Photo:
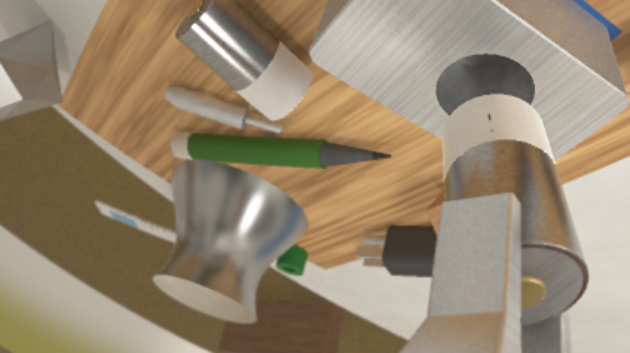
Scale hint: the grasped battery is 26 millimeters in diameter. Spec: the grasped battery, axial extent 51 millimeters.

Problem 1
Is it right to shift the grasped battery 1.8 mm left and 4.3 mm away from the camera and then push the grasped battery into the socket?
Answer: No. Tilt the grasped battery's tail end 5 degrees left and 11 degrees away from the camera, pivoting on its tip. Then make that move, and slide it straight in.
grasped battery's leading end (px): (493, 136)
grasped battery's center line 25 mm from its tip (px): (504, 202)
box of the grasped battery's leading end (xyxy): [442, 93, 543, 175]
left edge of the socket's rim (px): (435, 93)
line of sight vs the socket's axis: 42 degrees
